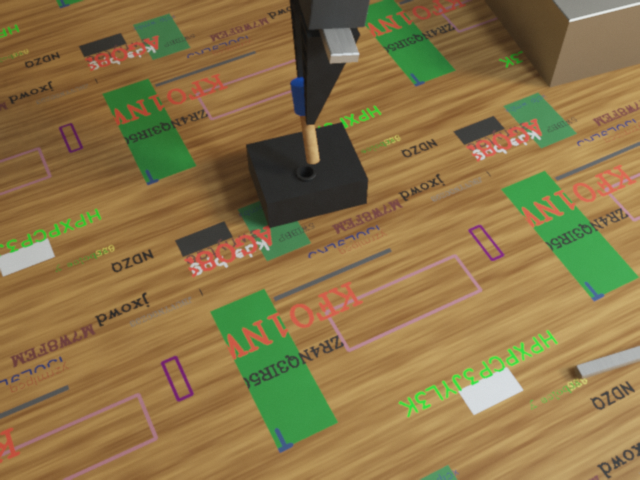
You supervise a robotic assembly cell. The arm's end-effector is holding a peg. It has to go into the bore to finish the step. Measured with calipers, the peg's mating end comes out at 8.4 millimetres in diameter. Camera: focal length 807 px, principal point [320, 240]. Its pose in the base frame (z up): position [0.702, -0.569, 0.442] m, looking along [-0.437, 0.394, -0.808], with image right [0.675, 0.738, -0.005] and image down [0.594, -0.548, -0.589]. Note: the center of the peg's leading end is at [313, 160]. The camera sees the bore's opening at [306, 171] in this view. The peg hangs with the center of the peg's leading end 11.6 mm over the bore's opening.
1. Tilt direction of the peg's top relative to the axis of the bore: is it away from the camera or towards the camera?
Away
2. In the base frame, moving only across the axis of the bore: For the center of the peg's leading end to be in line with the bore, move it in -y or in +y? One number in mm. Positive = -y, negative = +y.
3
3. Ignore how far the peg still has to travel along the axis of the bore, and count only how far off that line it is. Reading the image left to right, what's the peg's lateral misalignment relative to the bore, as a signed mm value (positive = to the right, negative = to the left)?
+5 mm
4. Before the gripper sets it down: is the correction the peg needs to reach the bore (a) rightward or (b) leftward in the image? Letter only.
b
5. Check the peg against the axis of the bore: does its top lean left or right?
Left
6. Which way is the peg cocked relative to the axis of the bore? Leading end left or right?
Right
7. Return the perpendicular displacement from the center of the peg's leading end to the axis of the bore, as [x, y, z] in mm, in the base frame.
[-3.5, -3.4, 0.0]
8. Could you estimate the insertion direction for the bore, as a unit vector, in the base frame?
[0.00, 0.00, -1.00]
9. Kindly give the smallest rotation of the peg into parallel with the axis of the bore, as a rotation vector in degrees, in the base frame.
[7, 17, 0]
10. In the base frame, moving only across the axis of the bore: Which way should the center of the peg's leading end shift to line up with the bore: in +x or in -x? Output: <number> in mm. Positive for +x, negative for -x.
-3
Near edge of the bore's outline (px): [306, 177]
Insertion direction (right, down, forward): [0.01, 0.59, 0.81]
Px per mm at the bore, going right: 1.5
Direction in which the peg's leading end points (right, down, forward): [0.12, 0.80, 0.59]
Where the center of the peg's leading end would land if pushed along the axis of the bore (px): [313, 172]
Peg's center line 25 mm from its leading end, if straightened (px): [312, 134]
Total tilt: 19°
